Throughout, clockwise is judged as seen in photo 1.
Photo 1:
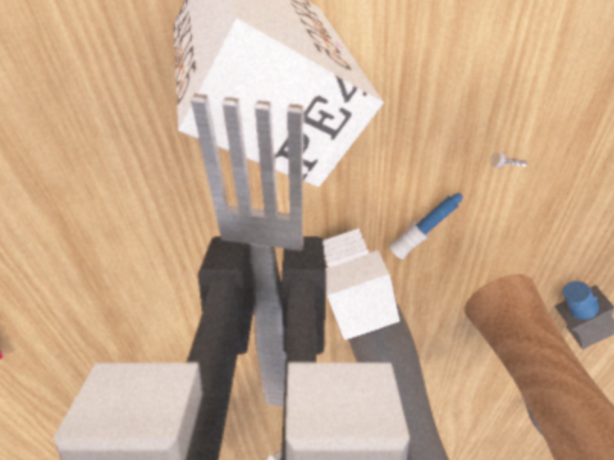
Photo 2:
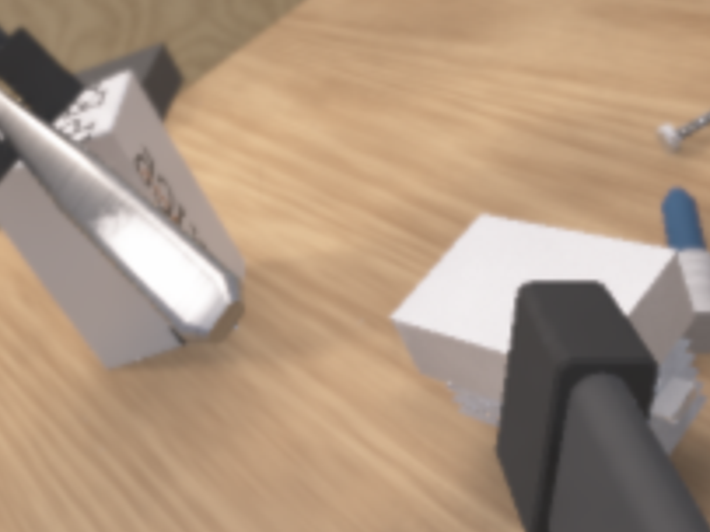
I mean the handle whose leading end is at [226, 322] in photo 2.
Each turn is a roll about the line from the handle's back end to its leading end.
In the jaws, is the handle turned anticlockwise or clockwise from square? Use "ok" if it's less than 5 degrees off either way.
Clockwise
